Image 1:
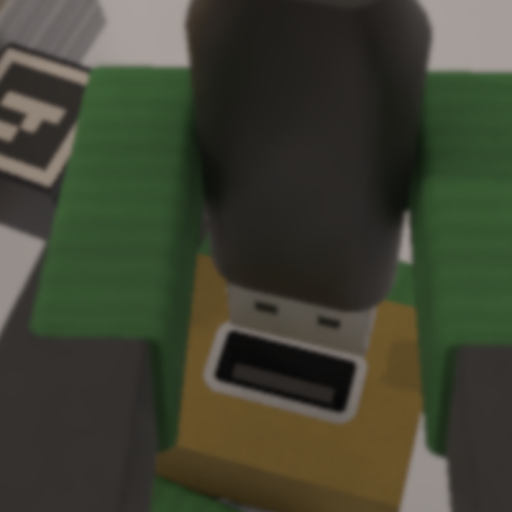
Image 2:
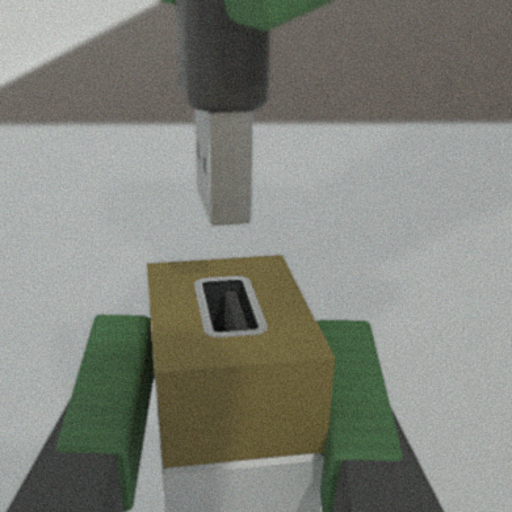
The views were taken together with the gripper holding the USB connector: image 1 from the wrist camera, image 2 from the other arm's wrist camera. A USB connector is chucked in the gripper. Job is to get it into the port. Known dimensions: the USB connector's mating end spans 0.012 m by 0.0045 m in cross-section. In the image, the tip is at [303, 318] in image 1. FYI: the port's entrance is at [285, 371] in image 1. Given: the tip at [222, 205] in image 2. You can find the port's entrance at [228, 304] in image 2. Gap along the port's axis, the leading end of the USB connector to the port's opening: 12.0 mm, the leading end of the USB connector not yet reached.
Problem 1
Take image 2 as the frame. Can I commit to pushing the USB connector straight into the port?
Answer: Not yet. Move the USB connector 1 mm to the right and 1 mm toward the viewer. Then push it straight in.

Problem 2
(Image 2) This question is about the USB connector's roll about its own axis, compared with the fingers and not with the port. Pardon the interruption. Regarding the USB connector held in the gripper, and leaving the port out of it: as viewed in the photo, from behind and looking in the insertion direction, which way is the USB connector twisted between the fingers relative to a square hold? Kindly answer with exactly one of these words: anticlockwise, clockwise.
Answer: clockwise

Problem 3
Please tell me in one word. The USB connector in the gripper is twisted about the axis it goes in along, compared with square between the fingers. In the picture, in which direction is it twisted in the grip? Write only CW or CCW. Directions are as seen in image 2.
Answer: CW
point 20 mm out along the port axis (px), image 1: [284, 279]
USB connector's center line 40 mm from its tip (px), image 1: [307, 53]
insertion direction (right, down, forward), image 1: [0.00, 0.57, 0.82]
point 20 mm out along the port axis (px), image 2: [228, 138]
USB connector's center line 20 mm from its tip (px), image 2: [221, 13]
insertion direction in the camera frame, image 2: [0.00, 0.87, 0.50]
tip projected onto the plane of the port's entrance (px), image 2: [223, 298]
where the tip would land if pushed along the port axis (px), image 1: [302, 370]

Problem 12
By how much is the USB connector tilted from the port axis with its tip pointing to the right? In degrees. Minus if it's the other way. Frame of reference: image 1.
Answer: 0.0
